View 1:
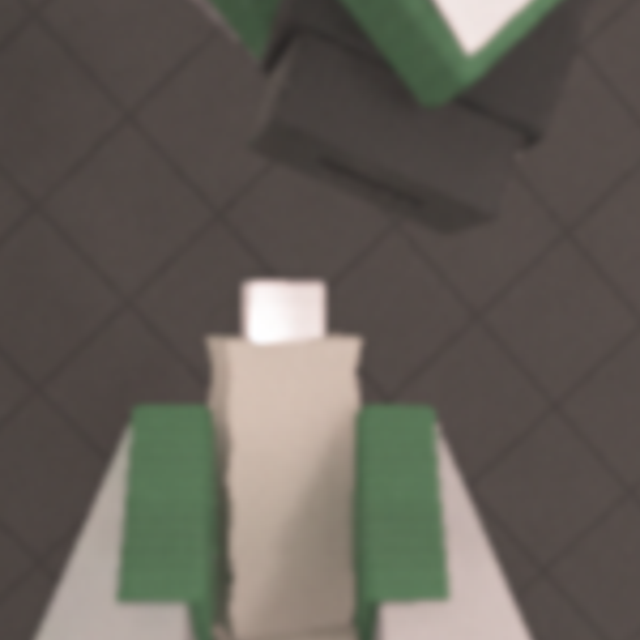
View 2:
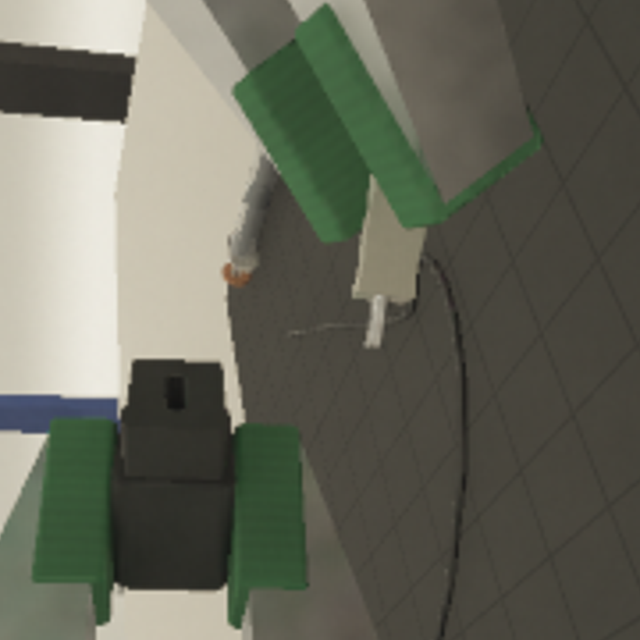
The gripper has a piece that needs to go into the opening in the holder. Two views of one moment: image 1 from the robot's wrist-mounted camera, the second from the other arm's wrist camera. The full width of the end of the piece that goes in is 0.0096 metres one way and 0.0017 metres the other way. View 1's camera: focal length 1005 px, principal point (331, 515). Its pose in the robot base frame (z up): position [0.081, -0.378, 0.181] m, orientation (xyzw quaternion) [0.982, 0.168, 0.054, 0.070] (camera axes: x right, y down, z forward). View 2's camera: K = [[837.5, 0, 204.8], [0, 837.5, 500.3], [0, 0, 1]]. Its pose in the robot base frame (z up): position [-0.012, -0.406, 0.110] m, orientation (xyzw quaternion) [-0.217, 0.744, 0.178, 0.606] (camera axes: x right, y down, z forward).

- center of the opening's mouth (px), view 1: (369, 182)
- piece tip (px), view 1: (284, 282)
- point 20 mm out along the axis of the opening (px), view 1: (293, 401)
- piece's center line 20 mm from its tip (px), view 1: (284, 460)
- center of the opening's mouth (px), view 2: (176, 391)
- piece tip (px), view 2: (373, 346)
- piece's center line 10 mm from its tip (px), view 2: (386, 265)
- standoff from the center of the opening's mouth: 7.1 mm
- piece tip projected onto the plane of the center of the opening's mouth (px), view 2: (364, 397)
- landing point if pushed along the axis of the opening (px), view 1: (305, 220)

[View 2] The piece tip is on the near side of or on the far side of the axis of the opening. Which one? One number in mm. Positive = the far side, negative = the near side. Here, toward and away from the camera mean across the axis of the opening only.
3.0

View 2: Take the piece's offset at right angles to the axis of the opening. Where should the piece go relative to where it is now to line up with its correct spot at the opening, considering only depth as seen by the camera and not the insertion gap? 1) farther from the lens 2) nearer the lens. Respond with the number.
2

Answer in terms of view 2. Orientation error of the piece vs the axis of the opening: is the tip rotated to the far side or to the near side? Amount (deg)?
21° to the near side

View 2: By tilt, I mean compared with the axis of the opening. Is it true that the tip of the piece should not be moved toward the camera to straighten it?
Yes

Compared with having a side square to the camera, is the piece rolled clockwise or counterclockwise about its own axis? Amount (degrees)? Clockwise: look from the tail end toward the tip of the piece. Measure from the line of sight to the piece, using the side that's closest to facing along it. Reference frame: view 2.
4° counterclockwise

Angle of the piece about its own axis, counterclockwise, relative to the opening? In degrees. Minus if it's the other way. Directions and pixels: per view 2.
-10

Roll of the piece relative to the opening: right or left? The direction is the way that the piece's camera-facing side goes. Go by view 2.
left

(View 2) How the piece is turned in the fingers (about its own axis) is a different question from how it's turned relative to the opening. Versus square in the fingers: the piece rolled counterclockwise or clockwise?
clockwise
